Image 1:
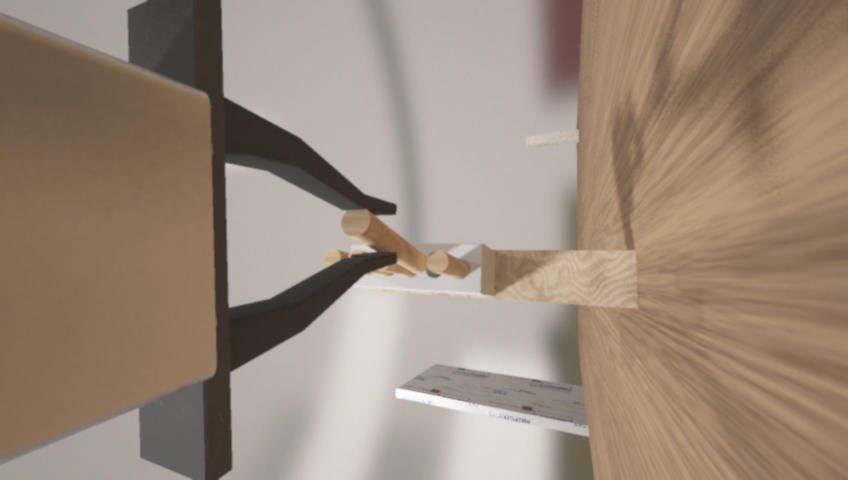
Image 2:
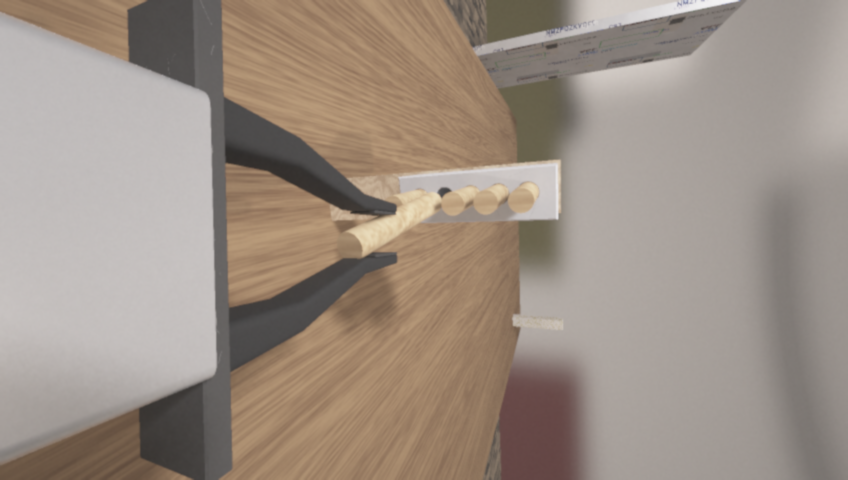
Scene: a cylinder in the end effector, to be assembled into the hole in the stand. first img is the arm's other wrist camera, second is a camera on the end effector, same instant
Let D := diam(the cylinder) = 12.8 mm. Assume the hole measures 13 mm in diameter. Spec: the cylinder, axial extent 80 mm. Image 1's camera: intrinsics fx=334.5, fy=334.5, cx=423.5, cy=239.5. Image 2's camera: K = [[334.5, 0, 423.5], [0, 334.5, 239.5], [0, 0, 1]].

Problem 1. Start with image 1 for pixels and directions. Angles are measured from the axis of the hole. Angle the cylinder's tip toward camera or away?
toward
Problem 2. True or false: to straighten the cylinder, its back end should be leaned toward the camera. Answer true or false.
false
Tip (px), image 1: x=418, y=263
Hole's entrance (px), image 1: x=434, y=268
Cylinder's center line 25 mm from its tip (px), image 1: x=404, y=253
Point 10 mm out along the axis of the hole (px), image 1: x=429, y=266
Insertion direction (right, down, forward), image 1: [0.39, 0.18, 0.90]
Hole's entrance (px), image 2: x=444, y=197
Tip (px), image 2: x=432, y=202
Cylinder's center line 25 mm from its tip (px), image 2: x=413, y=212
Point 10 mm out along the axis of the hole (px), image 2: x=439, y=198
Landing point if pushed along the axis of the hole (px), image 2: x=445, y=197
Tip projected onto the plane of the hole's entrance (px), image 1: x=433, y=267
